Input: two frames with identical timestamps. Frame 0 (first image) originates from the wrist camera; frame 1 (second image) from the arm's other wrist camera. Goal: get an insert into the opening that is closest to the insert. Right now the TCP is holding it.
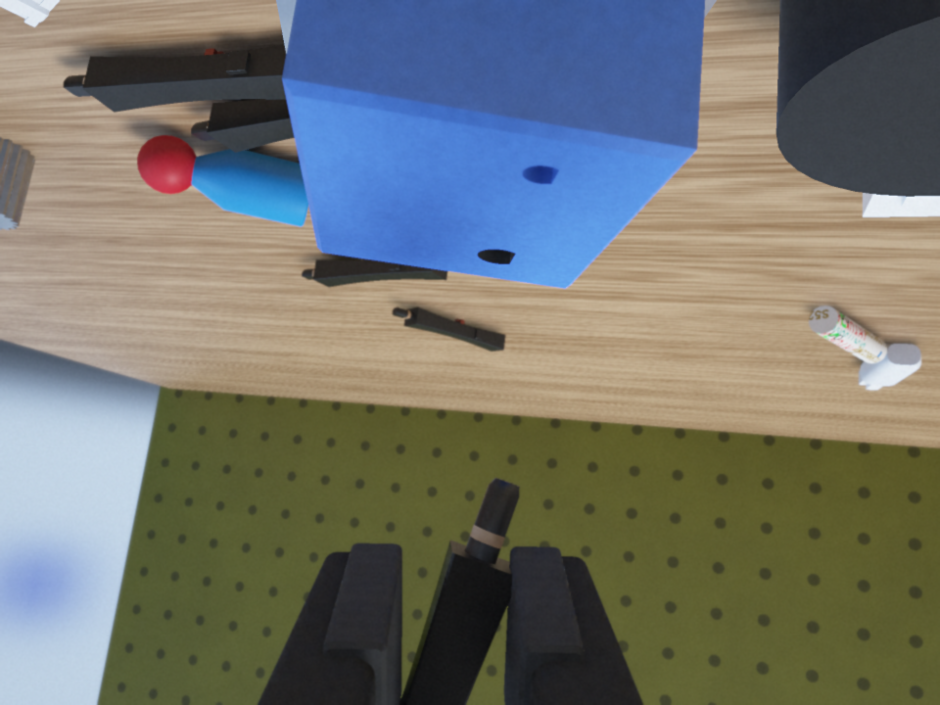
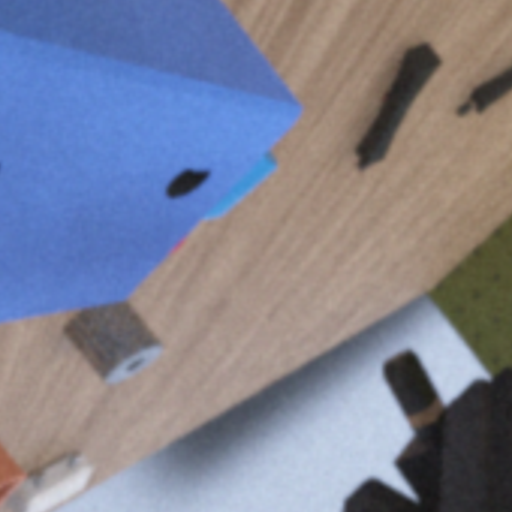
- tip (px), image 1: (510, 482)
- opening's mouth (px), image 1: (499, 257)
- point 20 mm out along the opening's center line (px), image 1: (482, 412)
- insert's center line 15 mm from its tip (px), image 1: (468, 599)
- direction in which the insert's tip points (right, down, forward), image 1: [0.35, -0.93, 0.12]
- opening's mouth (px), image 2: (188, 180)
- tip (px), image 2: (397, 356)
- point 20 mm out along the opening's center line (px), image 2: (306, 332)
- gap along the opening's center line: 28 mm
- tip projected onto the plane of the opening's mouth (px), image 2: (238, 151)
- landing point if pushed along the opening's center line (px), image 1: (531, 271)
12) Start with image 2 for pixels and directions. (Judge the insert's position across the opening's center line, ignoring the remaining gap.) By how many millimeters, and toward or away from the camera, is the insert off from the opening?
1 mm away from the camera.
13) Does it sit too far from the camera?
Yes.
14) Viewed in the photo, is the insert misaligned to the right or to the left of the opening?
Right
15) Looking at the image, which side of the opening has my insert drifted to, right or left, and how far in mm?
Right, 6 mm
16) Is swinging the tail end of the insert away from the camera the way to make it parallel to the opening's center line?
no
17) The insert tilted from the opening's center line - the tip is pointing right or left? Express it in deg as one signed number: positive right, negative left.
8.9
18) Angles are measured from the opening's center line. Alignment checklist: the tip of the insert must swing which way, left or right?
left
